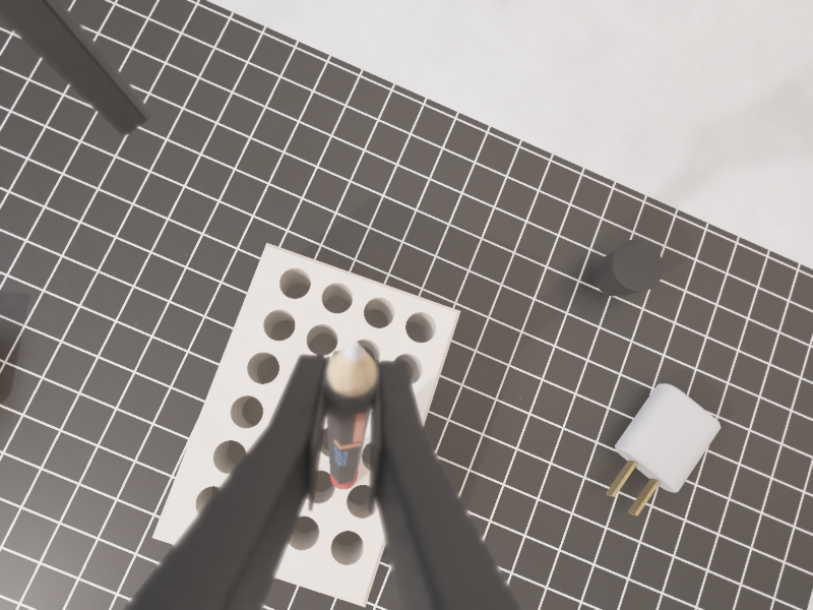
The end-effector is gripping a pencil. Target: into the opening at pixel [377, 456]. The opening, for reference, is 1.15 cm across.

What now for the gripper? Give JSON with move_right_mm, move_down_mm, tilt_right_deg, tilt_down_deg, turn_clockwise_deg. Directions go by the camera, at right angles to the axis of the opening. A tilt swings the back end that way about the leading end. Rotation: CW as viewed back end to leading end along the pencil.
{"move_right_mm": 12.1, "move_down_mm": -6.6, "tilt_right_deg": 0, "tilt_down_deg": 14, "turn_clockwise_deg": 0}

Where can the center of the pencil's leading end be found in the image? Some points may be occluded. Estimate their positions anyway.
(343, 476)

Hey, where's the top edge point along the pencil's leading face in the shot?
(343, 465)

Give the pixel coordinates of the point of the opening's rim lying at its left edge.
(361, 456)

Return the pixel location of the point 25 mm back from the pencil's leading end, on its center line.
(344, 465)

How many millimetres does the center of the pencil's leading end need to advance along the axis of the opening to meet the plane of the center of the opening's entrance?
Hard to tell when looking along the axis: roughly 0 to 19 mm. A look from the side would settle it.

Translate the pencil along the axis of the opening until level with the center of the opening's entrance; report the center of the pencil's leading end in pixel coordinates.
(343, 475)

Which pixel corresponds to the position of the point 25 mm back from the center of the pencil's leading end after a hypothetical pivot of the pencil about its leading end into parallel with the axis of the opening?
(345, 485)
